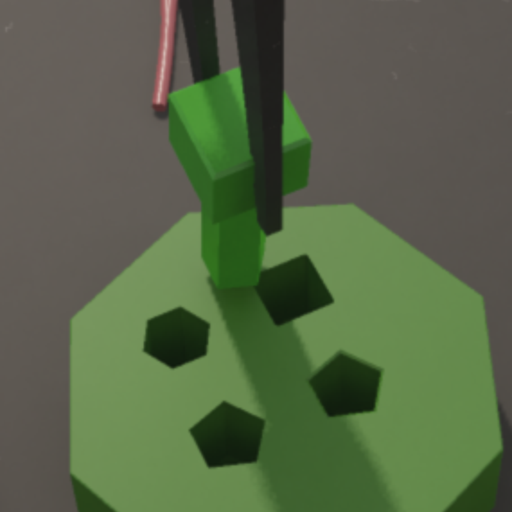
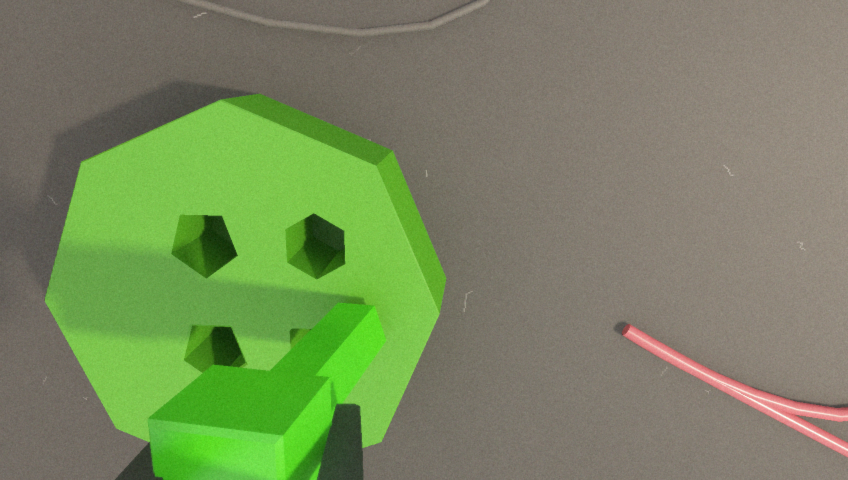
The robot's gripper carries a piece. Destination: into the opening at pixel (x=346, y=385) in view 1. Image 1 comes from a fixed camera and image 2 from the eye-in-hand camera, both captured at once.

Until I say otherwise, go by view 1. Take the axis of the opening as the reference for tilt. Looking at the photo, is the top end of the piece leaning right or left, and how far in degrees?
Right, 3°
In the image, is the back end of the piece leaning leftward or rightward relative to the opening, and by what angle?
Rightward, 3°
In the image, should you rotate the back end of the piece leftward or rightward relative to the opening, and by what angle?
Leftward, 3°
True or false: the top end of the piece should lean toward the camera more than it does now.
False
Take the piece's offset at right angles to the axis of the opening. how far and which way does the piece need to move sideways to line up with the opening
26.6 mm right
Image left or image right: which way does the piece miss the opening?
Image left
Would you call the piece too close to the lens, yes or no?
No
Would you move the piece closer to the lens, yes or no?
Yes
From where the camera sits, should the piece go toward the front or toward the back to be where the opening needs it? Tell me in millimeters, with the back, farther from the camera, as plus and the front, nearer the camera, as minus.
-33.4 mm
